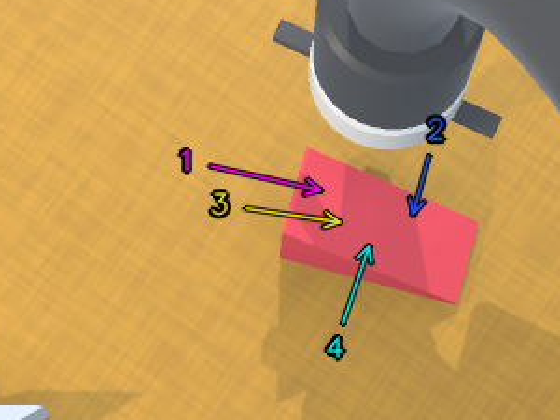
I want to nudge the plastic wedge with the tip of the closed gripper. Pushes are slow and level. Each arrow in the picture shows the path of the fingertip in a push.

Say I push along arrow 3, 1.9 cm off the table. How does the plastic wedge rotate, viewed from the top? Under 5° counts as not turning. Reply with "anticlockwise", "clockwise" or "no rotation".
no rotation
